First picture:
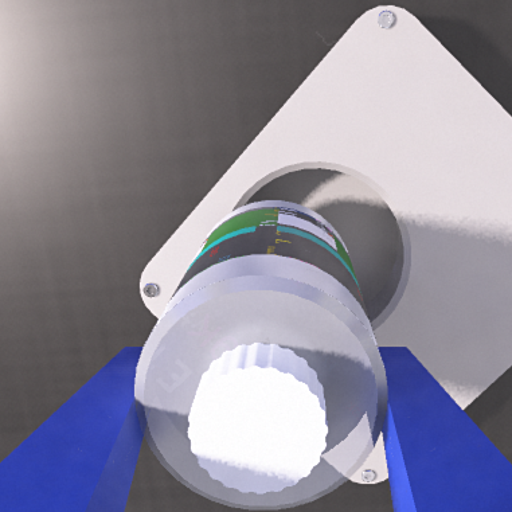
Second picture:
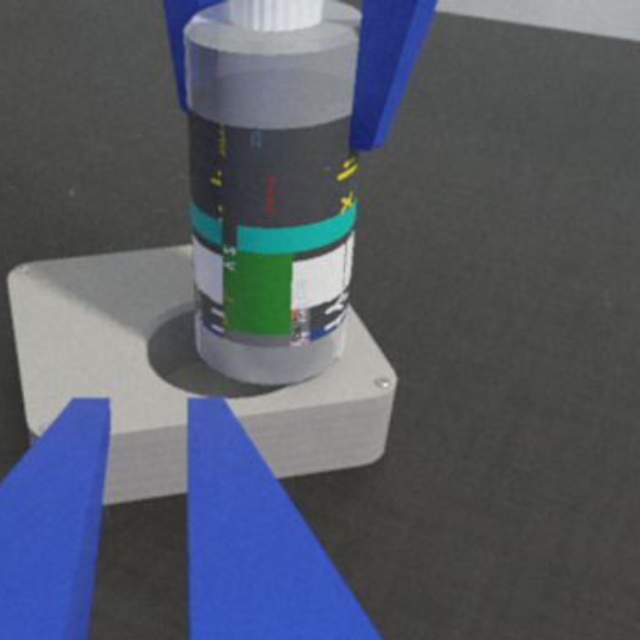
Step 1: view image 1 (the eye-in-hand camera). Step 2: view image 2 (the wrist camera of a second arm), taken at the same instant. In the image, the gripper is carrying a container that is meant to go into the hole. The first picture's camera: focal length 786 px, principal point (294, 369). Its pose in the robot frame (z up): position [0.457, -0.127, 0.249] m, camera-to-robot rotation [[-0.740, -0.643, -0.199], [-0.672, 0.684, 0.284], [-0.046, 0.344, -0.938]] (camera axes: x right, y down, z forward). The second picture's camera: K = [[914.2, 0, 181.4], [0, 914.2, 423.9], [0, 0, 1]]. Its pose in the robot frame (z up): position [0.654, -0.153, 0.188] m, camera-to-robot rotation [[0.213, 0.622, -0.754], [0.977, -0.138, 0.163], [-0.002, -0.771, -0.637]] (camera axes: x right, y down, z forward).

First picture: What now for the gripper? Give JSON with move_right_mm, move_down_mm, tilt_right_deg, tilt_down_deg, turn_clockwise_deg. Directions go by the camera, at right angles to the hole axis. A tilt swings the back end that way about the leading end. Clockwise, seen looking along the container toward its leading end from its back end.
{"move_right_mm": 11.9, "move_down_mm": -5.2, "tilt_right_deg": -3, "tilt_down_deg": 0, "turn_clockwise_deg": 0}
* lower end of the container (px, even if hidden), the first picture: (274, 278)
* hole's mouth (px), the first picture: (315, 259)
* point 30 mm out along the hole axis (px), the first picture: (313, 285)
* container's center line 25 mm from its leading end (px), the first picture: (271, 300)
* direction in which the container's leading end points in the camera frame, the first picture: [0.00, -0.34, 0.94]
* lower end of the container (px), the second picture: (269, 345)
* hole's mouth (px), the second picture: (227, 344)
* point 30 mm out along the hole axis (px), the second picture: (230, 258)
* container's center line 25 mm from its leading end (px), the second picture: (271, 273)
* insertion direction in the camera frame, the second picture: [0.00, 0.77, 0.64]
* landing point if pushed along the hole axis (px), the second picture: (269, 349)
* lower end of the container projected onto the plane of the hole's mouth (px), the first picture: (274, 277)
